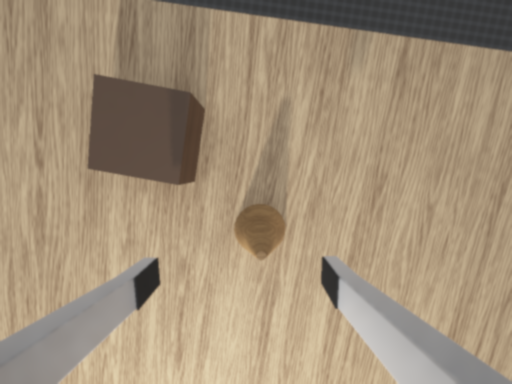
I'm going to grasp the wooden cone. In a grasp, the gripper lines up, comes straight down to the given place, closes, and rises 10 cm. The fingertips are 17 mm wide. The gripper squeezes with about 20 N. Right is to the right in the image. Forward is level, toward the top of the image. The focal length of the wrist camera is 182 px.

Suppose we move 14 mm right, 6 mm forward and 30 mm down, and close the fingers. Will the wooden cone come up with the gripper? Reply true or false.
true
